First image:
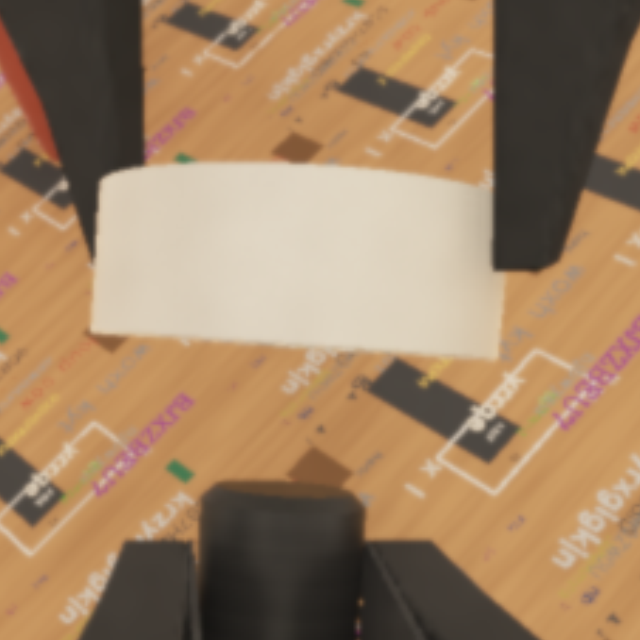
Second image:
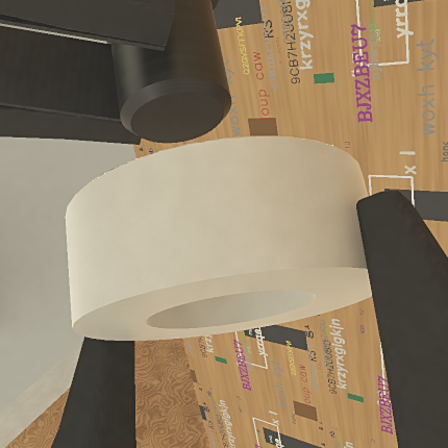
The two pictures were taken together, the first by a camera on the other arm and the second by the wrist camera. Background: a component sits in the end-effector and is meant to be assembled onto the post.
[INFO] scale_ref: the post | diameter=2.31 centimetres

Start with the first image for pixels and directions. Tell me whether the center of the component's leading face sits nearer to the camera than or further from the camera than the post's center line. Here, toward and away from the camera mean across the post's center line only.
further
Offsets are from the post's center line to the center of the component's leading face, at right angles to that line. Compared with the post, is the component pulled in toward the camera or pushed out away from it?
Pushed out
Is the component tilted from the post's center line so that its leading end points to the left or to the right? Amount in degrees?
left, 1°
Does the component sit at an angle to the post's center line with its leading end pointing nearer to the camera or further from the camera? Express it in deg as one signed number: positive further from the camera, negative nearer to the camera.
1
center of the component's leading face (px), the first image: (289, 346)
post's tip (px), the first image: (283, 487)
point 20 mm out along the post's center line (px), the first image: (292, 343)
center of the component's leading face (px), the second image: (213, 207)
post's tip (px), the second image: (177, 119)
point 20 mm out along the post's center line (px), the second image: (192, 209)
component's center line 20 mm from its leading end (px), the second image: (230, 308)
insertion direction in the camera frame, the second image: [-0.15, -0.93, 0.35]
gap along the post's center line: 20 mm
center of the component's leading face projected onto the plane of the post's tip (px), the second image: (197, 119)
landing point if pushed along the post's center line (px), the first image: (280, 484)
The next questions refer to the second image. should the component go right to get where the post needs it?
no
